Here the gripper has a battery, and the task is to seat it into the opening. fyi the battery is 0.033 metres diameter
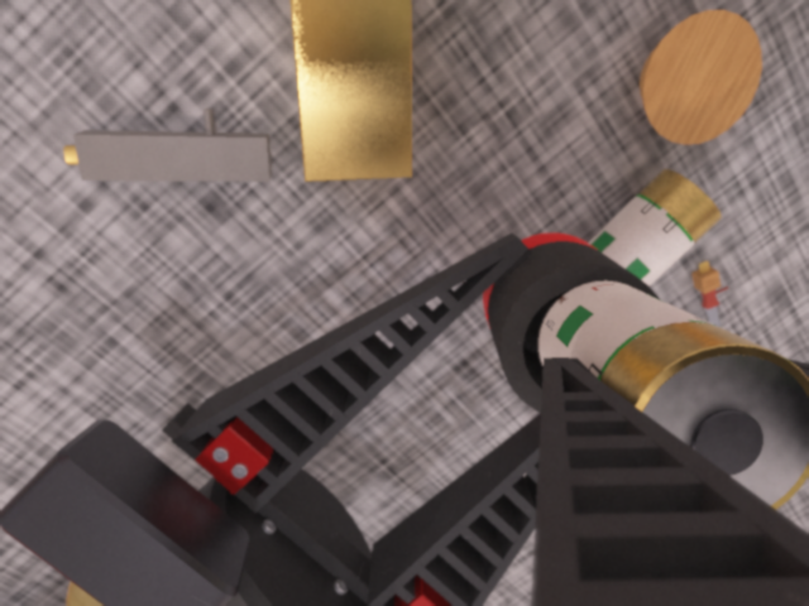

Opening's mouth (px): (584, 346)
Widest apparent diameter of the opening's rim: 126 px
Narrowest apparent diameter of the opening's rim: 113 px
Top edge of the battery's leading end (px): (604, 281)
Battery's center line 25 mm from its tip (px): (637, 371)
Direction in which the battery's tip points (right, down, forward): [0.00, -0.20, 0.98]
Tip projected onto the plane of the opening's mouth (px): (594, 335)
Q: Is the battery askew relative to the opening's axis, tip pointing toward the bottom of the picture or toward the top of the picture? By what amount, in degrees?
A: Down, 4.6°
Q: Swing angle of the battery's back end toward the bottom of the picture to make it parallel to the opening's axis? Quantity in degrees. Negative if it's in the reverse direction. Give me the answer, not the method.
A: +4.6
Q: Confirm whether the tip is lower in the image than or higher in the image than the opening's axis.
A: Higher
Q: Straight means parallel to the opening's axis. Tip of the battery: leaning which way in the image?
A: Left
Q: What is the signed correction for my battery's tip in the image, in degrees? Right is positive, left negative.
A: 2.4°
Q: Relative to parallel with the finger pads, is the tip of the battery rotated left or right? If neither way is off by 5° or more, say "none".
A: none
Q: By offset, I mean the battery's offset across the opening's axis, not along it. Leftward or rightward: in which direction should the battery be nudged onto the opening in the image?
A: Leftward
